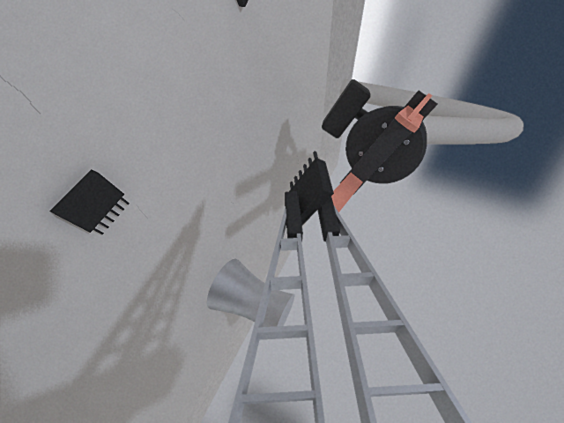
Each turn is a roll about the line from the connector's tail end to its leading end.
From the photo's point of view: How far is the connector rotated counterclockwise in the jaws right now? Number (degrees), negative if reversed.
-30
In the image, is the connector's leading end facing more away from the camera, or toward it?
away
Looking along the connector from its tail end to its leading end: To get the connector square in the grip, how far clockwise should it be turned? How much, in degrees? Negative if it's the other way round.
-30
